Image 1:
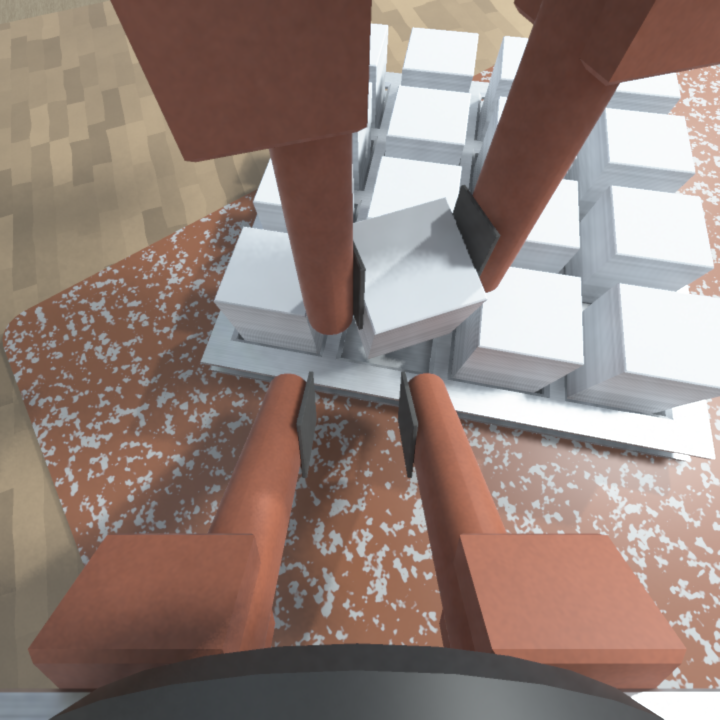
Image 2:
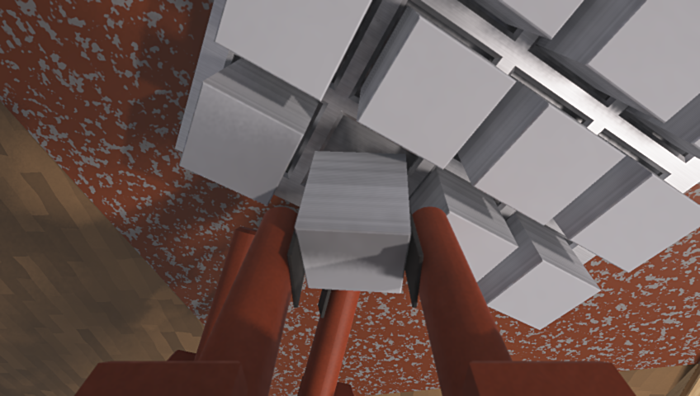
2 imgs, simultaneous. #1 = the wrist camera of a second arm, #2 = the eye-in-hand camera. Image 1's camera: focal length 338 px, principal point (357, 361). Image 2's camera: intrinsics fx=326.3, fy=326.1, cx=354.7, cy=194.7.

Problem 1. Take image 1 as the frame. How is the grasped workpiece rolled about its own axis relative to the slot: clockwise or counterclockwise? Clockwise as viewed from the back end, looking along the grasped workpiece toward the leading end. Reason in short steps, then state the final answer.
Across its leading end, its midline runs from (355, 319) to (433, 295)
Matched to the slot, that would run from (354, 299) to (435, 315)
So it's rolled about 29° counterclockwise
Answer: Counterclockwise
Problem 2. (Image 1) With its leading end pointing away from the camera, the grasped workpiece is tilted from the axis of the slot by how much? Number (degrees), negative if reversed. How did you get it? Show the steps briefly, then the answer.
If it were straight, the grasped workpiece would be seen about 30° from end-on
It's seen about 21° from end-on
Its back end leans 30 - 21 = 9° toward the camera, so its leading end points away from the camera
Answer: +9
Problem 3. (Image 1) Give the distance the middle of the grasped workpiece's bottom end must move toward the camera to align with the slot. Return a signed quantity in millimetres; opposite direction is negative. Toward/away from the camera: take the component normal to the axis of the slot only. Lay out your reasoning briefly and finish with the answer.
Image 1: leading end at (394, 307), slot at (391, 324)
Image 2: leading end at (360, 185), slot at (360, 171)
Let g be the gap along the axis, d the offset away from image 1's camera, and s the offset to the right in image 1
s ≈ 0.0 mm
In image 1 it looks 6.4 mm out along the axis: 0.45 g + 0.89 d = 6.4
In image 2 it looks 5.1 mm out along the axis: 0.49 g - 0.79 d + 0.37 s = 5.1
Solving: g = 12.1 mm, d = 1.1 mm
Answer: +1.1
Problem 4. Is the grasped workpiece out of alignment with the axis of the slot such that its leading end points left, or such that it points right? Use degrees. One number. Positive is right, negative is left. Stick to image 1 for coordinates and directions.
-4
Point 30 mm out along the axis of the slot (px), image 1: (399, 281)
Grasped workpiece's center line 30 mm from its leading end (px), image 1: (408, 270)
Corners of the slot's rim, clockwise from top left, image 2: (343, 116), (419, 158), (374, 217), (305, 183)
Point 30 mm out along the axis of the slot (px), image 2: (356, 216)
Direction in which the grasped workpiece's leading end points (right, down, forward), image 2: [0.07, -0.70, 0.71]
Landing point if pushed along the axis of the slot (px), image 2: (361, 169)
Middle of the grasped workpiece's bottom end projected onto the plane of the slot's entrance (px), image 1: (391, 322)
